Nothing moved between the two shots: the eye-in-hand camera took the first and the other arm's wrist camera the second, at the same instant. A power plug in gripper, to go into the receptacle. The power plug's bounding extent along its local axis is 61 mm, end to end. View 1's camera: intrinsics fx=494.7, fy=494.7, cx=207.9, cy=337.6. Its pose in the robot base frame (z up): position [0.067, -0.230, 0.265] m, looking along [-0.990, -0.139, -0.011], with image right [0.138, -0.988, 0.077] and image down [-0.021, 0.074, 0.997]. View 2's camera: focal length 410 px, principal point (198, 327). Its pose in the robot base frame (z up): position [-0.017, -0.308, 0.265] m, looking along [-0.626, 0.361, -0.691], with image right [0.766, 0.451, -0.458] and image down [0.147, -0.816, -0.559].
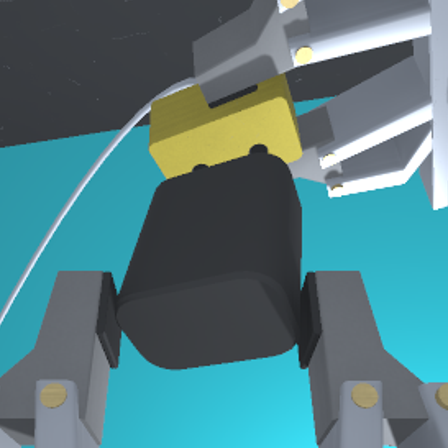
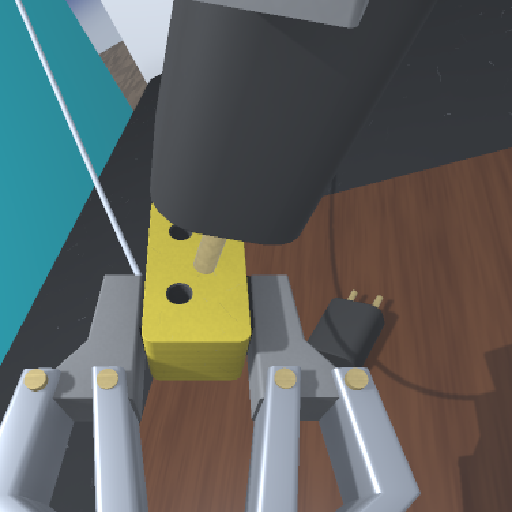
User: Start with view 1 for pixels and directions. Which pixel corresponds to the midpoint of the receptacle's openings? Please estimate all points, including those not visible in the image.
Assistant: (229, 161)

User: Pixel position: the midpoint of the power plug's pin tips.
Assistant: (233, 173)

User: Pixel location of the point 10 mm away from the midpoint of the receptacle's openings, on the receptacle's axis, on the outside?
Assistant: (230, 184)

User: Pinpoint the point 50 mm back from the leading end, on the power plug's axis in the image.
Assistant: (211, 294)

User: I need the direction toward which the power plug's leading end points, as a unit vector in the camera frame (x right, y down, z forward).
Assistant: [0.13, -0.76, 0.64]

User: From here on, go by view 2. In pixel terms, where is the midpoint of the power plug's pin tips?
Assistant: (202, 234)

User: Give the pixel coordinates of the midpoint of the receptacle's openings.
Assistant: (180, 260)

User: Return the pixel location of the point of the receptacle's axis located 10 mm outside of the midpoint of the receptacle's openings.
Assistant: (178, 230)

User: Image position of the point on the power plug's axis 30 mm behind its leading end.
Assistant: (250, 89)

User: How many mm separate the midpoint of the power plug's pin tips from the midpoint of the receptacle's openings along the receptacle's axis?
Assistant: 11.5 mm

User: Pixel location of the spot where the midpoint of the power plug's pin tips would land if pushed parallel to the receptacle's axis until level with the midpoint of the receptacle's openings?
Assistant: (201, 269)

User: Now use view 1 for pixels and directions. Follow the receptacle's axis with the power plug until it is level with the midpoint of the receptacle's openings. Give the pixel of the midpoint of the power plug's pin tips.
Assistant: (231, 146)

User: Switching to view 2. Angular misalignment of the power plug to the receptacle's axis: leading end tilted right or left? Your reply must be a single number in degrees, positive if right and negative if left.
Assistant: -14

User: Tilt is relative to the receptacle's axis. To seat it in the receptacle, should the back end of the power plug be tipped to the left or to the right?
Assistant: left

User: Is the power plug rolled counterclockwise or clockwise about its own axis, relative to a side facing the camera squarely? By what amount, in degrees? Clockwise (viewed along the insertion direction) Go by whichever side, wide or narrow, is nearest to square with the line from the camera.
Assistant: counterclockwise, 14°

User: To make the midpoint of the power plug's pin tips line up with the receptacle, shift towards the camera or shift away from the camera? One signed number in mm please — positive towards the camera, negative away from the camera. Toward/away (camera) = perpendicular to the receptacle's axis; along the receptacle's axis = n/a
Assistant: -2.6

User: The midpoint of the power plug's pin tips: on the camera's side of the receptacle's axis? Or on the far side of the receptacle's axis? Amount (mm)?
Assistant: camera's side, 2.6 mm

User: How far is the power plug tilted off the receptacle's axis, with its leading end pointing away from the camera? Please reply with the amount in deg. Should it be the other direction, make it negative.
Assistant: -4

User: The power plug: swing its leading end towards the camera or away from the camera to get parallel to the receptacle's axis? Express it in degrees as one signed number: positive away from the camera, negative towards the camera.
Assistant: 4

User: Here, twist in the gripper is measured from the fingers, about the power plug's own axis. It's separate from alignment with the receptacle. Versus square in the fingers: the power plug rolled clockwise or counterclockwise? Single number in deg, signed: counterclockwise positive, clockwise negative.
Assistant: 22

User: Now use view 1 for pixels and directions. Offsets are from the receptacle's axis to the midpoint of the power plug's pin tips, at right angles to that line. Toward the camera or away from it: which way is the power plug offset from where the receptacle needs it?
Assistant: Toward

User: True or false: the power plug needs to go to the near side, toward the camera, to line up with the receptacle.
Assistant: False
